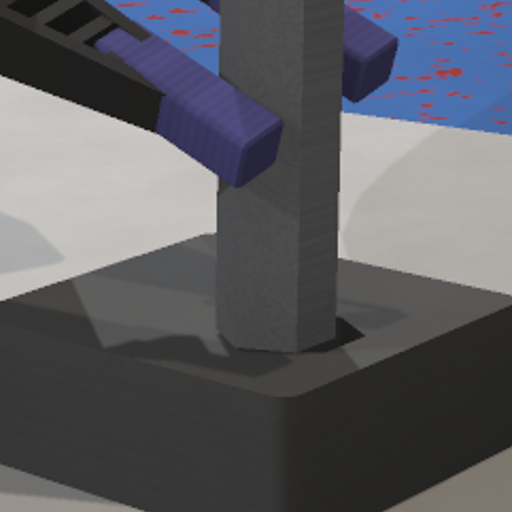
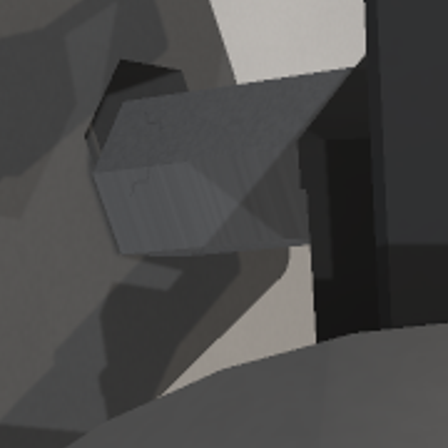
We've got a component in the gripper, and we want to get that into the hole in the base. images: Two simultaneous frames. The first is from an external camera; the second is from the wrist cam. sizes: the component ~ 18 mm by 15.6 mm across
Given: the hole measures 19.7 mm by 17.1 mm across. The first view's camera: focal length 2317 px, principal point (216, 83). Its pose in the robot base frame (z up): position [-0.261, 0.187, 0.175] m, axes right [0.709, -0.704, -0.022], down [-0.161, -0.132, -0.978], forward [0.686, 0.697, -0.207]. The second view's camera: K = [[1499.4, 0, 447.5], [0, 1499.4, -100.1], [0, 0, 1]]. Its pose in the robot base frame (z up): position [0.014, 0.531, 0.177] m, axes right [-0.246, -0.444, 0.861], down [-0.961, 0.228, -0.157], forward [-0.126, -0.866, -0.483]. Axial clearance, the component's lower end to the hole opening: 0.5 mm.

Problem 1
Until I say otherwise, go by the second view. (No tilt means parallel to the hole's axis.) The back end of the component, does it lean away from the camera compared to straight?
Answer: Yes
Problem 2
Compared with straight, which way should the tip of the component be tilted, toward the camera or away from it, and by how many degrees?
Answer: Away from the camera, 1.7°
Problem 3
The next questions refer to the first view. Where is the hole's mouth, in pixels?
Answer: (299, 333)
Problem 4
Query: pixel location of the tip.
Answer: (275, 332)
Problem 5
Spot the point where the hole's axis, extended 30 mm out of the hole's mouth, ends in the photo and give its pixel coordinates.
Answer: (296, 135)
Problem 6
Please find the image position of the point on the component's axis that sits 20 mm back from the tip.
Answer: (277, 201)
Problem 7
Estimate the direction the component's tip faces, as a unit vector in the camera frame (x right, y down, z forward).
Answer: [-0.01, 0.97, 0.22]
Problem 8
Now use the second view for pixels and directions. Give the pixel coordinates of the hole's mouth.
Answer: (149, 144)
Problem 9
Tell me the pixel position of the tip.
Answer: (150, 180)
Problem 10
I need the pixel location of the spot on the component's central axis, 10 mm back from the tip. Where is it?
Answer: (227, 170)
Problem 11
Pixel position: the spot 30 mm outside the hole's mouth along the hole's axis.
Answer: (386, 119)
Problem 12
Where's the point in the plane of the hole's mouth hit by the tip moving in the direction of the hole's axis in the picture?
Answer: (147, 180)
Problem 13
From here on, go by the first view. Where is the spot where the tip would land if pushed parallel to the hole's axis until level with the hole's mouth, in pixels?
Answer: (275, 336)
